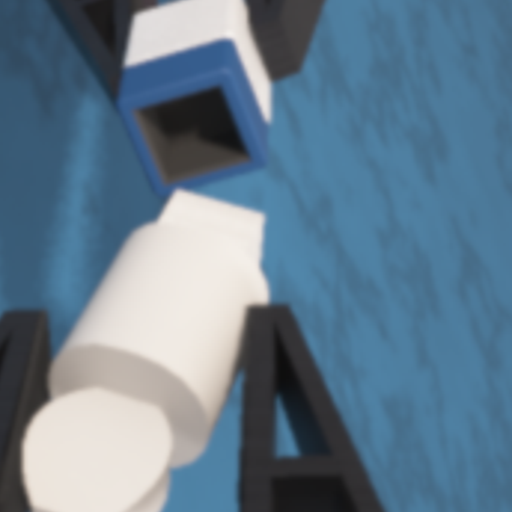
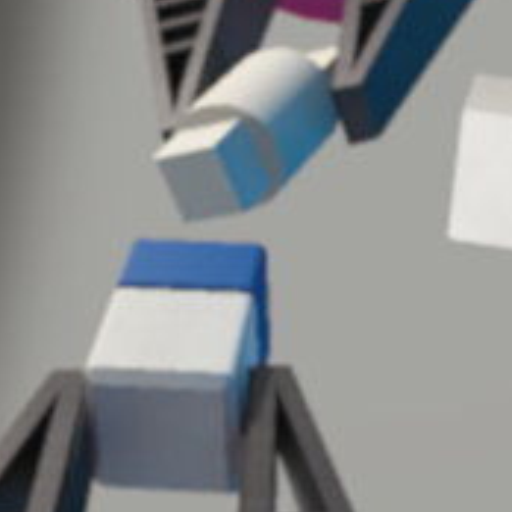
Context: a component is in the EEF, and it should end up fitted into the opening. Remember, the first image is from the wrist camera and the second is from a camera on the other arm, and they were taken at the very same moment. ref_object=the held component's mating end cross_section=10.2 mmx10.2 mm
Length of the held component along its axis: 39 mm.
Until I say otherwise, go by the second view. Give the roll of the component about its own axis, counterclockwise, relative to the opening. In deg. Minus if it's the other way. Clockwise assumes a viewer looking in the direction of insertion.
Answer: -24

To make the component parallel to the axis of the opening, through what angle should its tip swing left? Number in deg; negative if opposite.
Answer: -19

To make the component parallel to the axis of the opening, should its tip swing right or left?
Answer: Right

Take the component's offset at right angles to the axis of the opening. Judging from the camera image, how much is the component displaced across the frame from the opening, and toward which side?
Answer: 4.6 mm toward the left

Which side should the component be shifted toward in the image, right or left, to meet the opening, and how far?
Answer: Right, 4.6 mm

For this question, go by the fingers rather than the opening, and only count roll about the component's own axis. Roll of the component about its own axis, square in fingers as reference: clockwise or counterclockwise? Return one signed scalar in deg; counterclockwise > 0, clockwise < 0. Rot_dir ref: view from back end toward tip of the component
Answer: -6

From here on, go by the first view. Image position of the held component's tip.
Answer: (218, 235)

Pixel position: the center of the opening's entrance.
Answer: (192, 135)

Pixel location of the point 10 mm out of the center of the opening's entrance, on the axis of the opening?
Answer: (187, 181)

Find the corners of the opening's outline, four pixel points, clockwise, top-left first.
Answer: (137, 112), (218, 88), (246, 158), (167, 181)

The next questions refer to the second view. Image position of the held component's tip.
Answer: (198, 185)

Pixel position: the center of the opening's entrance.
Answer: (203, 295)

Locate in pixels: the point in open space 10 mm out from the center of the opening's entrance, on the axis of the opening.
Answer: (217, 246)

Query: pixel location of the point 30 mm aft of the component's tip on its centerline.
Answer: (300, 85)

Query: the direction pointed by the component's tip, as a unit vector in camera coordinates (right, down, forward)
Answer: [-0.42, 0.34, -0.84]

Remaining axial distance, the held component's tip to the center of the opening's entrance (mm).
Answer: 23.1 mm

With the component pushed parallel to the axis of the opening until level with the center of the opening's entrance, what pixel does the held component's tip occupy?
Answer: (163, 292)

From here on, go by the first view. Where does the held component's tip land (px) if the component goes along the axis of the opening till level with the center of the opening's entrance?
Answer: (227, 123)

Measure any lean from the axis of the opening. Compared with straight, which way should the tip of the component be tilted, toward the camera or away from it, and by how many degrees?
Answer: Away from the camera, 9°

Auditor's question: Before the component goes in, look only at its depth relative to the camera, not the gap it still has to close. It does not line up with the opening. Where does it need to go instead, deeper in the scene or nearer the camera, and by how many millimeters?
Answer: Deeper in the scene, 2.1 mm
